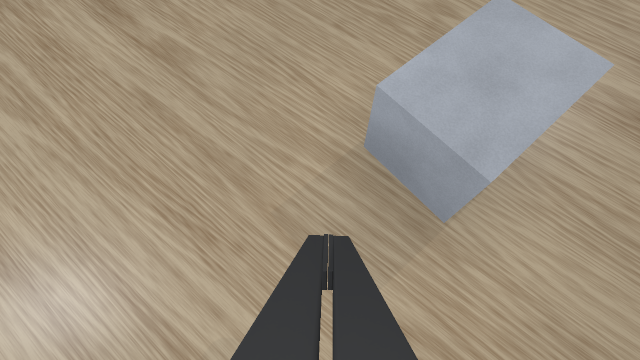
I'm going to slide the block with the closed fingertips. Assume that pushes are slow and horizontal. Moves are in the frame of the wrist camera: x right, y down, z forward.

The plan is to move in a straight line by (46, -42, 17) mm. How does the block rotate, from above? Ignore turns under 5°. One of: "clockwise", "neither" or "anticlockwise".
neither

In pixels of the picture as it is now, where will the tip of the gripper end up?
(440, 132)

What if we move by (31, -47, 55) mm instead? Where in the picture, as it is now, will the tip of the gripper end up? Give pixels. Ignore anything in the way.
(384, 132)

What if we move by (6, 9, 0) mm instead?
(345, 269)

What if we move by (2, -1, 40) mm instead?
(330, 225)

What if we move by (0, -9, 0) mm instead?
(328, 217)

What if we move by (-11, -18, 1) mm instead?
(296, 192)
